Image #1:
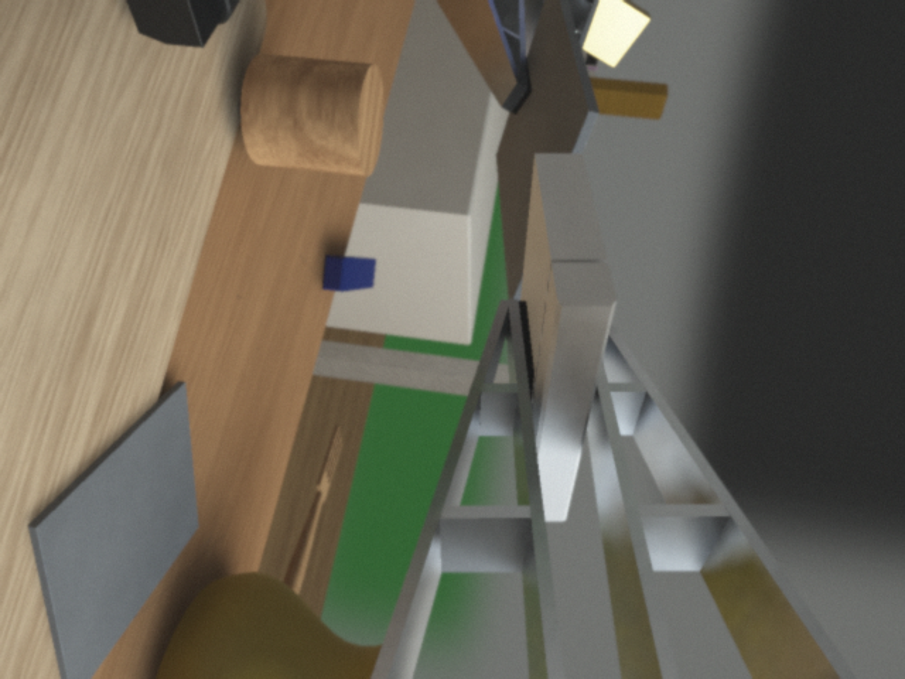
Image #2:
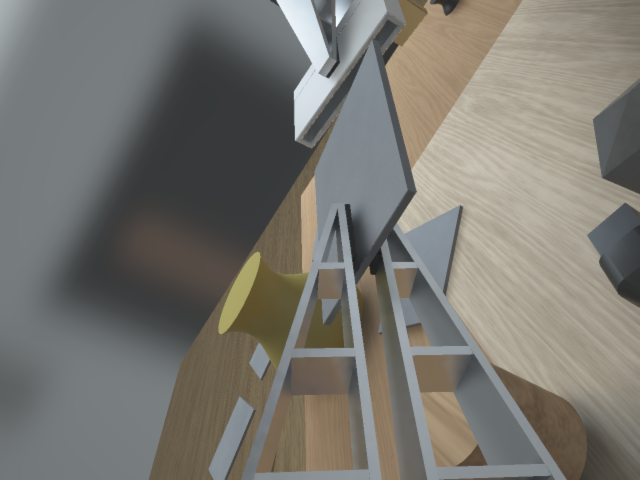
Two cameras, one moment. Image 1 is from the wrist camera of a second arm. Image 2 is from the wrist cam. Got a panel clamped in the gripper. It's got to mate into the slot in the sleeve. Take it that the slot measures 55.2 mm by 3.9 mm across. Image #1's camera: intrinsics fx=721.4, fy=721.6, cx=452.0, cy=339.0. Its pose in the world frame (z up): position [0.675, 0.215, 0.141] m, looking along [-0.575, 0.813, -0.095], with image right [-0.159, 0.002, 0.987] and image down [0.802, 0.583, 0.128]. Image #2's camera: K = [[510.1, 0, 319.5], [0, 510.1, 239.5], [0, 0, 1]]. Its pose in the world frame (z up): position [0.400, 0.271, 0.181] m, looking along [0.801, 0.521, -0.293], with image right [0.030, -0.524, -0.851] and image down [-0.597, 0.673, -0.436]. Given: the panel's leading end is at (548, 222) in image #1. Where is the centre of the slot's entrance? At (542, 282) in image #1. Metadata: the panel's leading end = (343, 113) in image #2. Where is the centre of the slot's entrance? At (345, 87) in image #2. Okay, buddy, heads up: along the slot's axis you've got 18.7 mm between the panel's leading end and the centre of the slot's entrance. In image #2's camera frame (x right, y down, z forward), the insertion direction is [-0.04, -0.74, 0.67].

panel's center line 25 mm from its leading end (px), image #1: (538, 157)
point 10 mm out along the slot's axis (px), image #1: (537, 249)
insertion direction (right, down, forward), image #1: [0.01, 0.73, -0.68]
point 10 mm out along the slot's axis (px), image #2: (348, 103)
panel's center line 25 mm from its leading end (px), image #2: (349, 161)
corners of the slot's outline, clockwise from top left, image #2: (388, 20), (397, 26), (310, 143), (302, 139)
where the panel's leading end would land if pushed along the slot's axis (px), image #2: (339, 83)
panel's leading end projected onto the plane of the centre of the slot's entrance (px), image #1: (558, 280)
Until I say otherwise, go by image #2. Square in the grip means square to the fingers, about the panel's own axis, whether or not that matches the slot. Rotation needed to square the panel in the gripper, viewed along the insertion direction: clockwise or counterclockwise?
Counterclockwise
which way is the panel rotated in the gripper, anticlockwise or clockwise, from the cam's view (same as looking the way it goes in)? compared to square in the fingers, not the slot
clockwise
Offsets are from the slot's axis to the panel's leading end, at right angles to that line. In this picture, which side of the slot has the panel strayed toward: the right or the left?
It has strayed toward the left.
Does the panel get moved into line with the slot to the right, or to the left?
right
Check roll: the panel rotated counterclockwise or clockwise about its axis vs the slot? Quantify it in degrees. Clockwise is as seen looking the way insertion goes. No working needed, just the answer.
13 deg counterclockwise
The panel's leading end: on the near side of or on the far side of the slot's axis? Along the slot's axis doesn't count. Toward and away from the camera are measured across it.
near side
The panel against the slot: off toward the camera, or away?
toward the camera
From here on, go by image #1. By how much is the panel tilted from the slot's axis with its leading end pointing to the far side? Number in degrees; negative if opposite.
0
